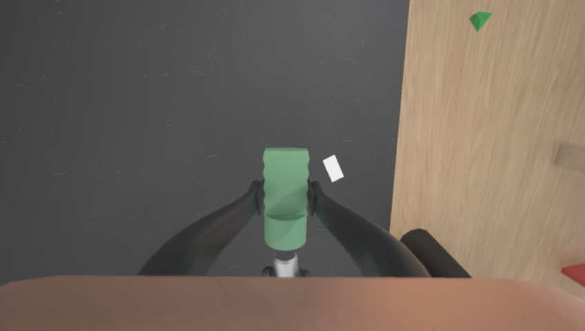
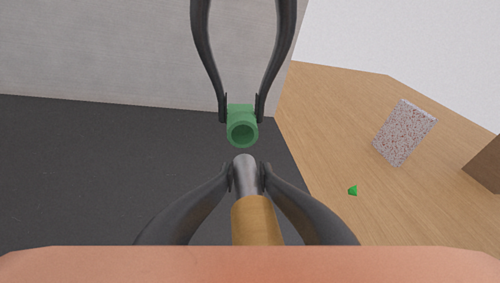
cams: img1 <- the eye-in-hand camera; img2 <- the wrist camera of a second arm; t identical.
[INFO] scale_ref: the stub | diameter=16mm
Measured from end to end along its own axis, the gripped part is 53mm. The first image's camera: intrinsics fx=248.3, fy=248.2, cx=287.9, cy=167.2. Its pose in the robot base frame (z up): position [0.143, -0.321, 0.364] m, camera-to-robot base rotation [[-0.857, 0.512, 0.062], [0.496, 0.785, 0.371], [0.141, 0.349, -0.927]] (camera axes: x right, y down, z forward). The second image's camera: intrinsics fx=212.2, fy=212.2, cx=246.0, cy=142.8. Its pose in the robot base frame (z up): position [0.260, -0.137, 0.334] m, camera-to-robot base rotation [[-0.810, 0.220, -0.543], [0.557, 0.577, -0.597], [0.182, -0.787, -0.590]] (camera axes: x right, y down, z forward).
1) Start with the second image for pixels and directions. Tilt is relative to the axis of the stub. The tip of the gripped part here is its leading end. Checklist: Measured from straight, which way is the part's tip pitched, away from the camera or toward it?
The tip is pitched 2° away from the camera.
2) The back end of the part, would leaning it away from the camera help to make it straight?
Yes
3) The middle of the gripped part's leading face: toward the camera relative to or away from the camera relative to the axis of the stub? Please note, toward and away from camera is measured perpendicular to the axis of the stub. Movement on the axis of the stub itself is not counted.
Toward
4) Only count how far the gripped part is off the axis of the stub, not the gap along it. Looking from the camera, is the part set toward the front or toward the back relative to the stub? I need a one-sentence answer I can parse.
It is set toward the front.
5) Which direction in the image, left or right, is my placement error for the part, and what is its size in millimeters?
Right, 3.1 mm
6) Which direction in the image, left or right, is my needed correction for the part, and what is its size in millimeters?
Left, 3.1 mm
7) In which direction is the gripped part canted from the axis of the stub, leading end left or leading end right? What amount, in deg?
Left, 3°
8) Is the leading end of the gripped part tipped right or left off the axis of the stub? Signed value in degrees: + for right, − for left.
-3
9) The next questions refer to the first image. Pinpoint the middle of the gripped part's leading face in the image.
(285, 239)
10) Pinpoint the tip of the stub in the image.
(285, 255)
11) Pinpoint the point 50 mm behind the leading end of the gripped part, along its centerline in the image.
(286, 154)
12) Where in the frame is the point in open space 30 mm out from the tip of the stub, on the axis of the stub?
(283, 211)
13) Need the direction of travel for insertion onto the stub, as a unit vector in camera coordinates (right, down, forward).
[0.03, 0.98, 0.21]
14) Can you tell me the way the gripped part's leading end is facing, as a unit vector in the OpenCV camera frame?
[-0.01, 0.97, 0.25]
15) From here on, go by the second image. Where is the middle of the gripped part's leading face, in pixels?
(242, 134)
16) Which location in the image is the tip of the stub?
(243, 162)
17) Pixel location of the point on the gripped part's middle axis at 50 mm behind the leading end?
(239, 109)
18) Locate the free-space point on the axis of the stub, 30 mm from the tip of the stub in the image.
(239, 141)
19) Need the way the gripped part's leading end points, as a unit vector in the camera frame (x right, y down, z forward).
[0.07, 0.52, -0.85]
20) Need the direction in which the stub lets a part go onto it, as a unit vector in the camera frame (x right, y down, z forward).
[0.11, 0.49, -0.87]
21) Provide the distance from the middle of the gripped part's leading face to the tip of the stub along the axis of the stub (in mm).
17.9 mm
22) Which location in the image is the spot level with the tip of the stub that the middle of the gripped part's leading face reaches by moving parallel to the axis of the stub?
(245, 147)
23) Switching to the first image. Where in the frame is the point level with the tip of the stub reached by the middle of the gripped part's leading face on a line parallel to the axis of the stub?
(286, 266)
